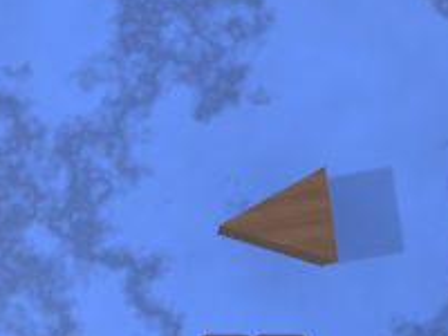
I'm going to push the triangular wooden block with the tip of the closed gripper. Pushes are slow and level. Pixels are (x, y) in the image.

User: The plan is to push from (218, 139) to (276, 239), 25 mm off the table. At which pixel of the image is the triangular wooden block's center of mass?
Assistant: (288, 222)

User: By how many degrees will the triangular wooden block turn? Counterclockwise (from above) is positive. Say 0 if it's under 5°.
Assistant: 65
